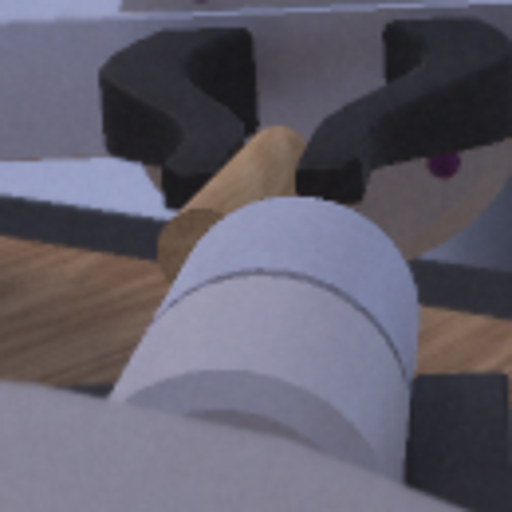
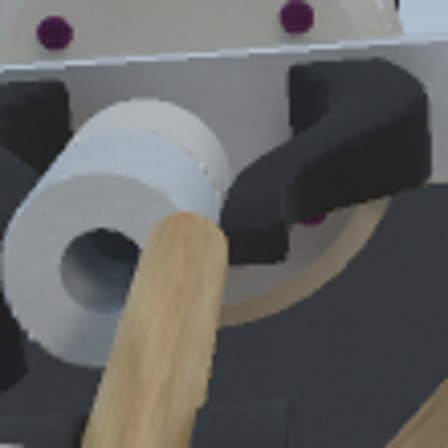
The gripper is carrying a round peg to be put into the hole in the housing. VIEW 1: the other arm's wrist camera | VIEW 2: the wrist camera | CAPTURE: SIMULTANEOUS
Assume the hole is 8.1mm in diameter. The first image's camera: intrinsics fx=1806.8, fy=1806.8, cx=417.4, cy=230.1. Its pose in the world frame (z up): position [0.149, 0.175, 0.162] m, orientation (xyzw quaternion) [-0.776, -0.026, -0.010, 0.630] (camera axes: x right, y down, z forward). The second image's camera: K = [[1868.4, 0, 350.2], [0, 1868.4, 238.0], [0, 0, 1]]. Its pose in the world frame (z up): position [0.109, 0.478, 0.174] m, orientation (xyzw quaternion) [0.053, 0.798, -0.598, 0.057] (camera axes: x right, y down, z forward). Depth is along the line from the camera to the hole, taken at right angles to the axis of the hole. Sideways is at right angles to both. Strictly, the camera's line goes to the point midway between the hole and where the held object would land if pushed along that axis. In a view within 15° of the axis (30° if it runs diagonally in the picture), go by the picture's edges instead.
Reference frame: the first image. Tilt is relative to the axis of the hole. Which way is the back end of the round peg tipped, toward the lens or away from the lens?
Away from the lens
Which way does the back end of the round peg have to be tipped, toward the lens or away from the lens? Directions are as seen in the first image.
Toward the lens
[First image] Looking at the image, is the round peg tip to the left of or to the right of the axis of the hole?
Left
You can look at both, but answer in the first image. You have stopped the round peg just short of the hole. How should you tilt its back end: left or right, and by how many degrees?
Left, 2°
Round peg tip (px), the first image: (201, 252)
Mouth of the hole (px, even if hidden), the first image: (297, 313)
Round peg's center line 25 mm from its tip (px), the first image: (242, 203)
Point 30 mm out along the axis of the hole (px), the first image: (327, 218)
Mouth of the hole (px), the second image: (103, 271)
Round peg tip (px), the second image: (186, 253)
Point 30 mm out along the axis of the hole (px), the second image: (56, 366)
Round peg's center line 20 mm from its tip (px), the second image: (167, 333)
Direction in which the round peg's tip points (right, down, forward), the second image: [-0.01, -0.30, 0.95]
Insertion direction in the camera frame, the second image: [-0.01, -0.23, 0.97]
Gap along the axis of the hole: 8 mm
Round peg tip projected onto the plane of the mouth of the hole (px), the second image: (193, 232)
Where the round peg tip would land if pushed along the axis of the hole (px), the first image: (186, 279)
